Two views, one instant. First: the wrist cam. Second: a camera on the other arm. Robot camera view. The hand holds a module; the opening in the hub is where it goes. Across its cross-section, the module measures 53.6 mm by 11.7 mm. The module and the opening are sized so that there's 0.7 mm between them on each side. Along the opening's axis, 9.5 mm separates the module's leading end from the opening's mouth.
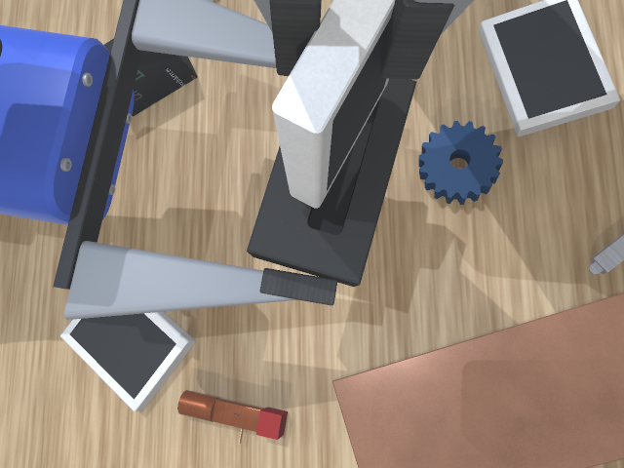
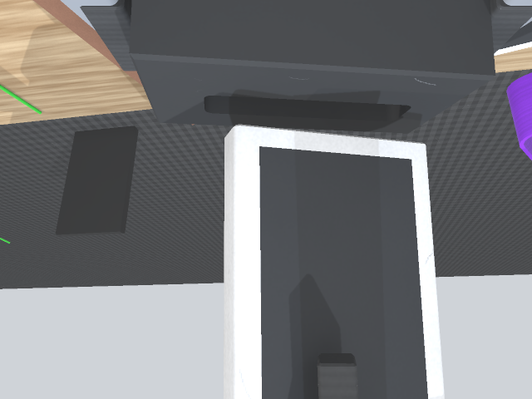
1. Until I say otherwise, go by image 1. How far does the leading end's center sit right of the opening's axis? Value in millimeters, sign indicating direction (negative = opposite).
-3
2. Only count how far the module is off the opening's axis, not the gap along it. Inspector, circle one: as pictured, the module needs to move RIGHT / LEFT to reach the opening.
Right
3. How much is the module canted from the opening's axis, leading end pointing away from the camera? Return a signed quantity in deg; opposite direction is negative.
-1
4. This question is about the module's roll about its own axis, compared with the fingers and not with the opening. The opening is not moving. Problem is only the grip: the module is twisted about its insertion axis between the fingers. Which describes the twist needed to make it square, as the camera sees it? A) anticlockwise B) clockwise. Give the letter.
A
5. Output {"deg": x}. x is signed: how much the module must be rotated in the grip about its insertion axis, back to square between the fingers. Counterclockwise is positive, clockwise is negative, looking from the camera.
{"deg": 27}
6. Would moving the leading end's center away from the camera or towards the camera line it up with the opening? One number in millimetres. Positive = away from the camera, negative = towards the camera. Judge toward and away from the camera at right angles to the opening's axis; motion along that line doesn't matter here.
-5
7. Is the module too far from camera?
Yes
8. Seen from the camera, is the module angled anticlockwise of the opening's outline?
No
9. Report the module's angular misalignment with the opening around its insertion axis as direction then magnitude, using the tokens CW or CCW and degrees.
CW 12
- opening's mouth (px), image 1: [344, 160]
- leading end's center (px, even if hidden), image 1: [339, 136]
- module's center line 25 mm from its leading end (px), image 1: [343, 107]
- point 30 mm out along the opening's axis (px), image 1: [351, 132]
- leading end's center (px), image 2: [328, 140]
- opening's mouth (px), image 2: [306, 109]
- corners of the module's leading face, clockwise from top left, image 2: [236, 123], [425, 142], [400, 153], [225, 137]
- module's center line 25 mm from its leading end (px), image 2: [332, 236]
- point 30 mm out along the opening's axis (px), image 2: [307, 219]
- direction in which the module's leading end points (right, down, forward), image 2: [-0.01, -0.99, 0.16]
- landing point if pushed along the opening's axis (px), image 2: [328, 105]
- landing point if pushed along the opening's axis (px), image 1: [338, 145]
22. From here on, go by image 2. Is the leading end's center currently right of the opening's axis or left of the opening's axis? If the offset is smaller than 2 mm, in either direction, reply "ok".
right
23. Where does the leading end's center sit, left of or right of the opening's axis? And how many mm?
right, 6 mm
